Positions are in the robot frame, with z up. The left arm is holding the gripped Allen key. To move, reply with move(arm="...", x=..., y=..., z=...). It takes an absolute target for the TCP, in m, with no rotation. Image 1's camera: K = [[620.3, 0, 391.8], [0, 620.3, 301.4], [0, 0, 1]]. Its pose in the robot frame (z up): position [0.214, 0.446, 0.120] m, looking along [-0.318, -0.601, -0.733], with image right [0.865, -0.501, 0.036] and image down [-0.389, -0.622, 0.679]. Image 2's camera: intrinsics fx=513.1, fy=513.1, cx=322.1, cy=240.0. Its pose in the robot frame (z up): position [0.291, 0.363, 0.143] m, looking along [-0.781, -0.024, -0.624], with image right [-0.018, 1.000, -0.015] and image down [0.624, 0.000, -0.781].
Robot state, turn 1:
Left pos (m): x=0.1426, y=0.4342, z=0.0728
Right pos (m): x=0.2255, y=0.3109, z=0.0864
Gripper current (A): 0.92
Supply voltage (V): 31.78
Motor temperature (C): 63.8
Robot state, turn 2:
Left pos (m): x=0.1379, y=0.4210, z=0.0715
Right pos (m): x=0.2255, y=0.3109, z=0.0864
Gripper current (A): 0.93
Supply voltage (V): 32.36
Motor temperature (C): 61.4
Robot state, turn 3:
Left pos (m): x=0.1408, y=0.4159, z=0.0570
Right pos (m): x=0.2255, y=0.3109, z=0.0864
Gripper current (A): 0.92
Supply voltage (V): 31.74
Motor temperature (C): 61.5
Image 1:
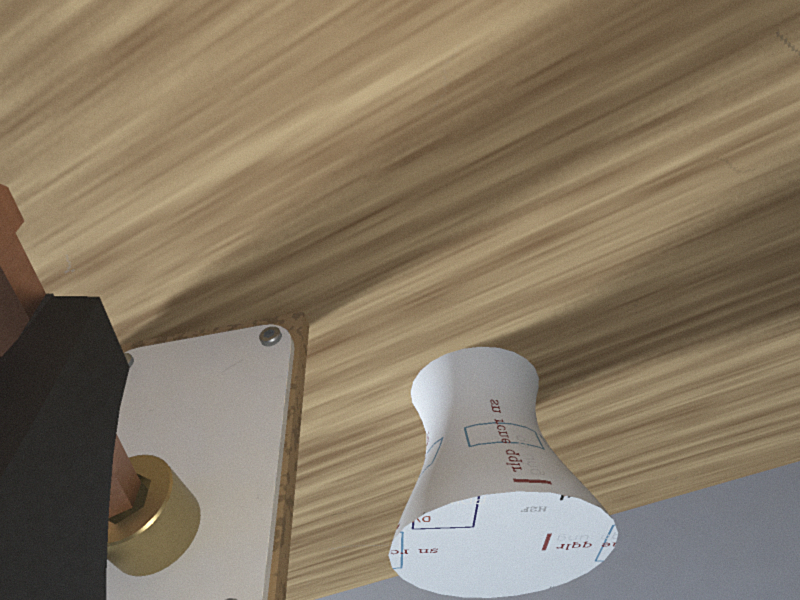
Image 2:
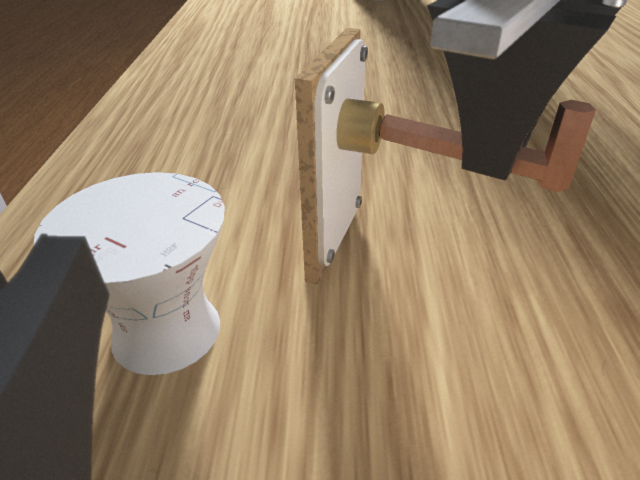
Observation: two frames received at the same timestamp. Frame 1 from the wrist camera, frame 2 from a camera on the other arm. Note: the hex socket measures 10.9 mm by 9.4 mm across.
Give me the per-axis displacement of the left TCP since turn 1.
x=-0.0018, y=-0.0183, z=-0.0158
